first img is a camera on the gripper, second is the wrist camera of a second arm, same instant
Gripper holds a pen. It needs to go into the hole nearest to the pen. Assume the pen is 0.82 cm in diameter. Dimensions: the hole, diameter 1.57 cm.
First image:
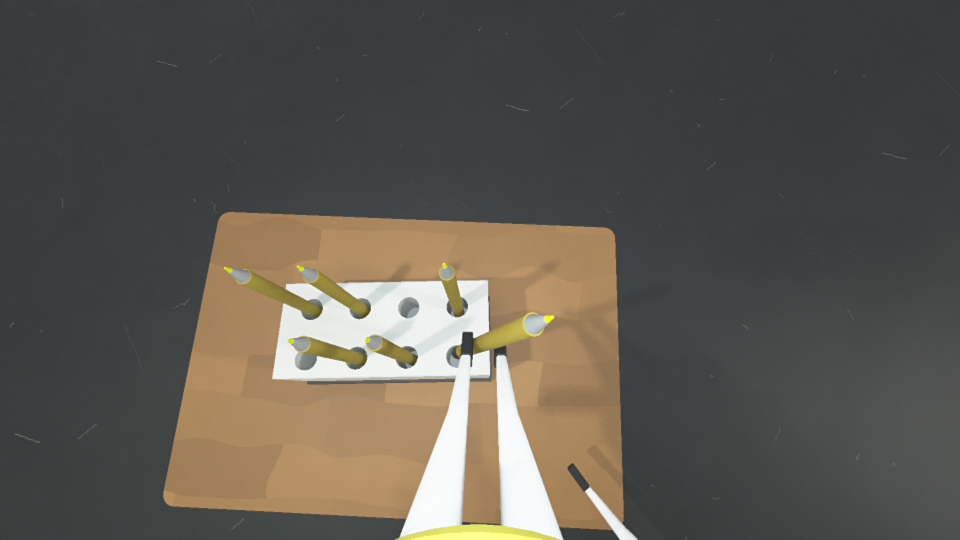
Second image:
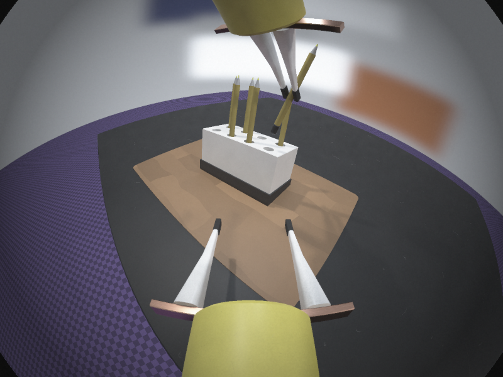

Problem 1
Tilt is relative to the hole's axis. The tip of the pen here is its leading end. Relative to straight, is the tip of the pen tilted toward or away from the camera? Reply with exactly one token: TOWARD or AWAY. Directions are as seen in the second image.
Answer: AWAY
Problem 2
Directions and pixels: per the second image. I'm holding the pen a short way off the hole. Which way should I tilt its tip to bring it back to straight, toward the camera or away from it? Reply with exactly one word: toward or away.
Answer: toward
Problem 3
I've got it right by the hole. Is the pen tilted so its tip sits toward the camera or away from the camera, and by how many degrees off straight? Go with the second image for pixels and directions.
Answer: Tip away from the camera, 9°
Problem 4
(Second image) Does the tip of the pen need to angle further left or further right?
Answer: Further right
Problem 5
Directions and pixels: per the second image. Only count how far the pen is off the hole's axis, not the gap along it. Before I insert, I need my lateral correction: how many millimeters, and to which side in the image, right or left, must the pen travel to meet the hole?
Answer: 1.8 mm, left
